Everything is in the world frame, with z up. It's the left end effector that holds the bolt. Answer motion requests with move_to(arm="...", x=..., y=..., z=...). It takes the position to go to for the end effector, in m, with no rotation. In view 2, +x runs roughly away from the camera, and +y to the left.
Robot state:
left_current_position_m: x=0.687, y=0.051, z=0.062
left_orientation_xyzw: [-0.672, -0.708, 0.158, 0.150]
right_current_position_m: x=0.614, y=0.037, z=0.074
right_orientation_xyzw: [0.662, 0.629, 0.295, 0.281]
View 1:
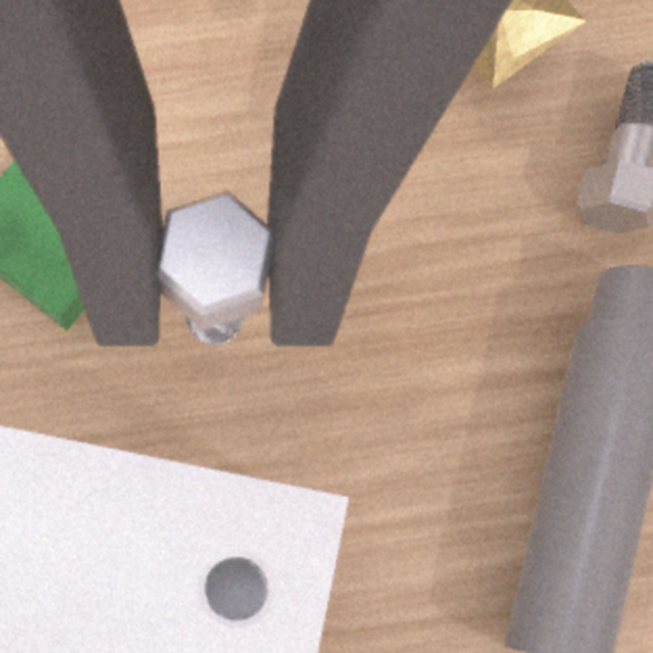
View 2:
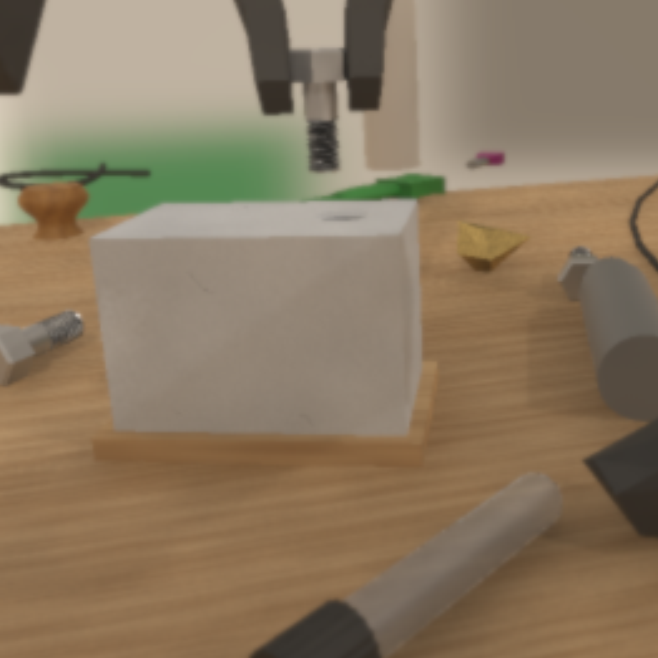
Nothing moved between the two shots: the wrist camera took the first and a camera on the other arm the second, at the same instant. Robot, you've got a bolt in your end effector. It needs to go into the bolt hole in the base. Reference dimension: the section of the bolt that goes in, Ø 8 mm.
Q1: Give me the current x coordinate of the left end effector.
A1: 0.687
